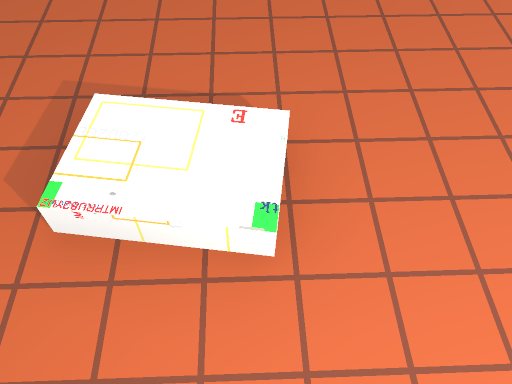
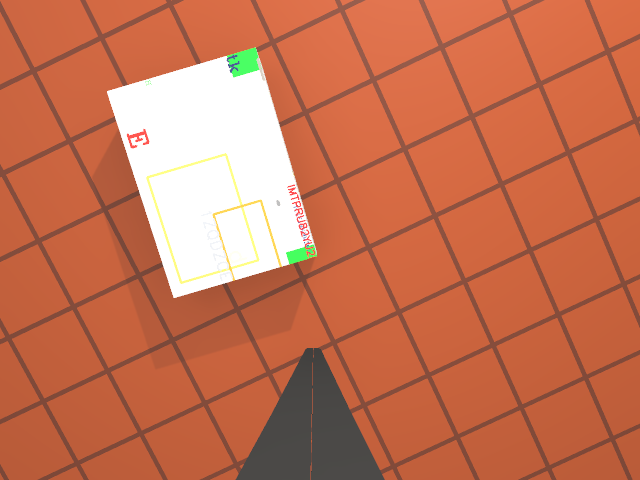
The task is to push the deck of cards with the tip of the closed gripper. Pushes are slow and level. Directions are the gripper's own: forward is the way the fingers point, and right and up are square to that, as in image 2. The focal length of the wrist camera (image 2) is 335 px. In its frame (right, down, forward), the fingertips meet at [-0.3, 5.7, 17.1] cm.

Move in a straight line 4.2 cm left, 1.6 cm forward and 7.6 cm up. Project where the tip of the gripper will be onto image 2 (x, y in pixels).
[230, 196]

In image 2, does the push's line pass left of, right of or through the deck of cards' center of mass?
Through it

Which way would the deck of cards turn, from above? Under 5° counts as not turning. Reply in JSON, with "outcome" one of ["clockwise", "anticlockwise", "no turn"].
{"outcome": "no turn"}

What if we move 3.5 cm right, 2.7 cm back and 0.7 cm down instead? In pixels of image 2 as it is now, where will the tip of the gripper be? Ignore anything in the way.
[391, 400]
